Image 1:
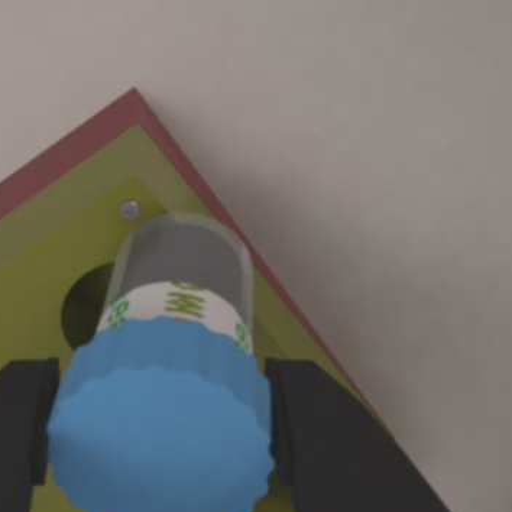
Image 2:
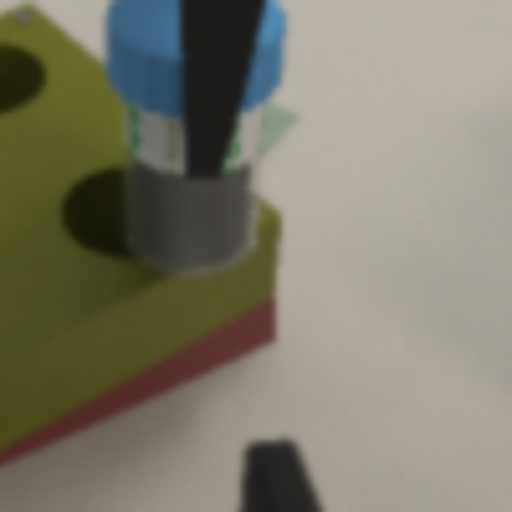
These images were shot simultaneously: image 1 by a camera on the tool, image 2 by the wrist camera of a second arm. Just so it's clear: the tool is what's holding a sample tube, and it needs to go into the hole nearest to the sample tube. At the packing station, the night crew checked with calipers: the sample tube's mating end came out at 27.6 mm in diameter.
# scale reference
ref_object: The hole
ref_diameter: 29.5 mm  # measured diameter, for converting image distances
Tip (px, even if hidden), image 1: (184, 270)
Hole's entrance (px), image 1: (130, 320)
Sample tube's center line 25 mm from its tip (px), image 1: (174, 343)
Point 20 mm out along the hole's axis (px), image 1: (127, 379)
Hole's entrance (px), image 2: (126, 210)
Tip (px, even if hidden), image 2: (191, 238)
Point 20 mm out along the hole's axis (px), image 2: (126, 141)
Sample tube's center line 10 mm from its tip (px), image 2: (192, 200)
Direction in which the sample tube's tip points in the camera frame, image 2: [0.04, 0.81, 0.58]
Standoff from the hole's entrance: 2 mm
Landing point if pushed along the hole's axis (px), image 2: (190, 246)
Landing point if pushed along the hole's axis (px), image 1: (184, 264)

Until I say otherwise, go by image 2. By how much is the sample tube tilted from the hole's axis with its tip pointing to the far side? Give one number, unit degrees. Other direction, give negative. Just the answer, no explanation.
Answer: -5

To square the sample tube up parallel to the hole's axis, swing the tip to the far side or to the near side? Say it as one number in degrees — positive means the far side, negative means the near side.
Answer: 5

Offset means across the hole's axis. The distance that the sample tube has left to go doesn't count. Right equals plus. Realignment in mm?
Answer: -14 mm

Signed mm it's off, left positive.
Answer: -14 mm

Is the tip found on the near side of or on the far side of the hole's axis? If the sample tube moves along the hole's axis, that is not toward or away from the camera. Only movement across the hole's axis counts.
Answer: Near side

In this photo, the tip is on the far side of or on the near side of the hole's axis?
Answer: Near side
